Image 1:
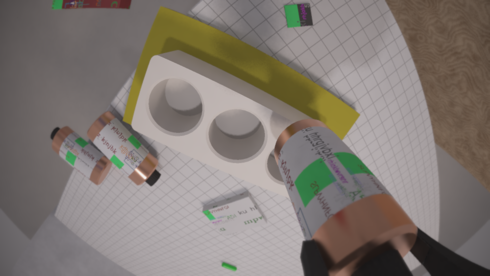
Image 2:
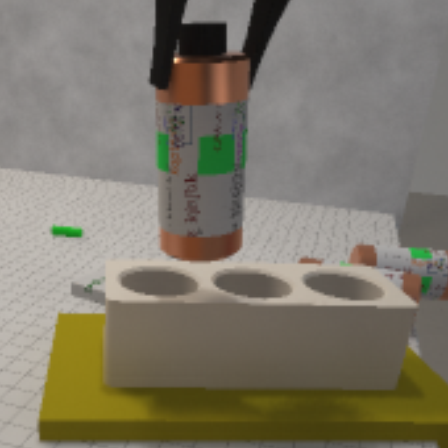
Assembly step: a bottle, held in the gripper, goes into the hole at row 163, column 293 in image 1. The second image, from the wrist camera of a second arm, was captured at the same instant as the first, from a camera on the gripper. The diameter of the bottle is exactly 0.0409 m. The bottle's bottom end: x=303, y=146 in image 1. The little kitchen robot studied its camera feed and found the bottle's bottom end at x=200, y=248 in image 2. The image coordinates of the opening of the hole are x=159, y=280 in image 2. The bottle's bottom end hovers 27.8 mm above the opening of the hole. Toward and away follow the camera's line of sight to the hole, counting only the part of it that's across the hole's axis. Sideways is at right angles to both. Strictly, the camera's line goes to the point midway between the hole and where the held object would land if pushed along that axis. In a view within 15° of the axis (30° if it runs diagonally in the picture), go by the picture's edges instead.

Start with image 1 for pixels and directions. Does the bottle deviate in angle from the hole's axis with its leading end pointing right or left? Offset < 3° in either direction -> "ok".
Left
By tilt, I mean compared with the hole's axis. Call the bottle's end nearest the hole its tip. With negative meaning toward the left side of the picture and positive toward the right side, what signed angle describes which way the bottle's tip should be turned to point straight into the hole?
+5.1°
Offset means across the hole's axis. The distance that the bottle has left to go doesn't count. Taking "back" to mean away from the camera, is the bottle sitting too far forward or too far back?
too far forward
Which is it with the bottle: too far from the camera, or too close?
Too close to the camera, 29.9 mm.
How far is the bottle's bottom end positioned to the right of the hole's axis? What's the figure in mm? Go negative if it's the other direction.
11.8
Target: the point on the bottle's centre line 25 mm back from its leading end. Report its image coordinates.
x=318, y=168
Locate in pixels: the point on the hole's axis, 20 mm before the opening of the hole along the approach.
x=297, y=178
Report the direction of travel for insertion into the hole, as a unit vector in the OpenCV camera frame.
[0.00, -0.46, 0.89]
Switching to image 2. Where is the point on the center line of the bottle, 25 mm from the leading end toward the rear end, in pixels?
x=200, y=199
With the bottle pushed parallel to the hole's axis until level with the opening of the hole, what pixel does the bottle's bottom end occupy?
x=195, y=299
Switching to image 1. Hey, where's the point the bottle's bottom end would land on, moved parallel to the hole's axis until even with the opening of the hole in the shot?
x=295, y=129
